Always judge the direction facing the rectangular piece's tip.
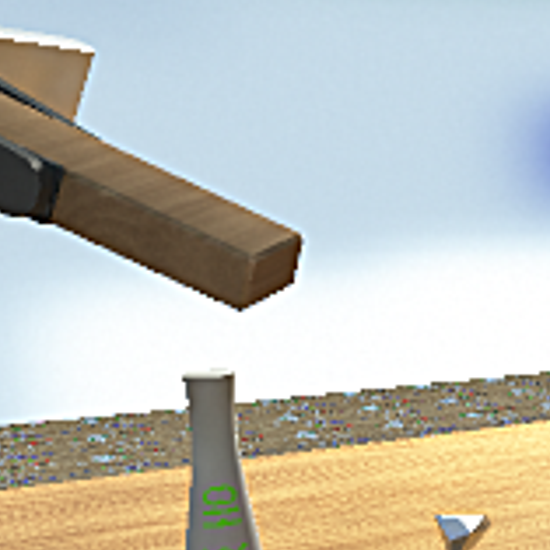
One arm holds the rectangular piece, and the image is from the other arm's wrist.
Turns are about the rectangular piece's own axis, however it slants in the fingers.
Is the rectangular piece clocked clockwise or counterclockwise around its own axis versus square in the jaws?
Counterclockwise
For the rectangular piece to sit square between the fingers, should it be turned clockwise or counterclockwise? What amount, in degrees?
14° clockwise
